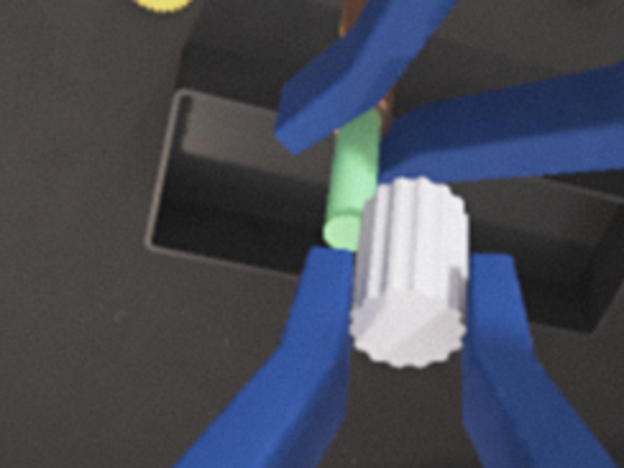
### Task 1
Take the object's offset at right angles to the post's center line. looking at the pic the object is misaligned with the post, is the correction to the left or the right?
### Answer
to the left
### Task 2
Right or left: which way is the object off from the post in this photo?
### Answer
It's off to the right.
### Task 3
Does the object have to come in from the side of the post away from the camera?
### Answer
No
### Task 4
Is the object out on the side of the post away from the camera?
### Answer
No
